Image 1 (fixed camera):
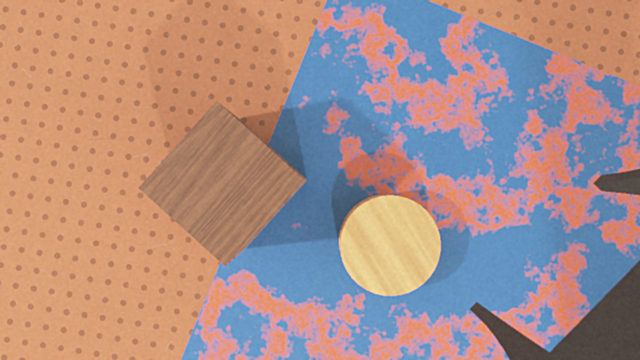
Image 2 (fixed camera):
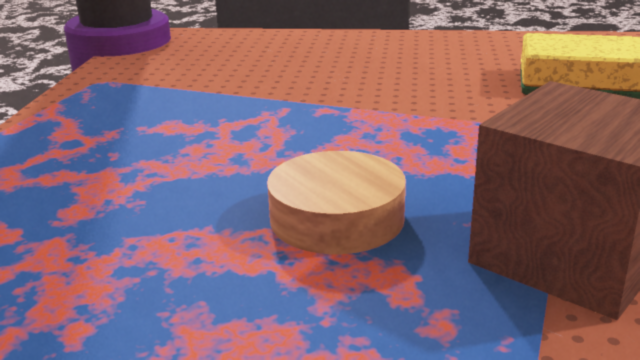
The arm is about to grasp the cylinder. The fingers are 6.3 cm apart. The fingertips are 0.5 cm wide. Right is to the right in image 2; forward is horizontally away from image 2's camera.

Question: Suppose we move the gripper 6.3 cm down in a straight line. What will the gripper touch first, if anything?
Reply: Nothing
